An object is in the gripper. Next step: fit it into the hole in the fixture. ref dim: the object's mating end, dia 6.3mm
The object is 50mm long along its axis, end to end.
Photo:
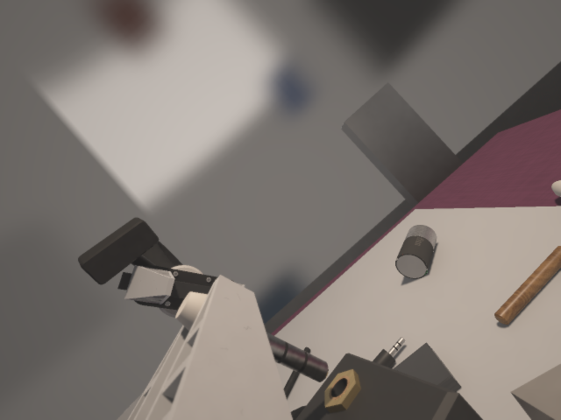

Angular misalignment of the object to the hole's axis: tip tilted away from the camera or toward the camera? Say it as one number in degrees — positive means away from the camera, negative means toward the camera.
13
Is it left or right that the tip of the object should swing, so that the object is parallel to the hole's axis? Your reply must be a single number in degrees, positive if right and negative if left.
-19
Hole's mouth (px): [339, 387]
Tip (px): [324, 372]
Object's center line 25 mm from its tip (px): [259, 341]
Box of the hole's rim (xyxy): [331, 378, 347, 397]
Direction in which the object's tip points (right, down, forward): [0.81, 0.52, 0.26]
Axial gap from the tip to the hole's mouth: 7.2 mm
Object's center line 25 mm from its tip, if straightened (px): [272, 314]
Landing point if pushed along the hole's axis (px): [339, 389]
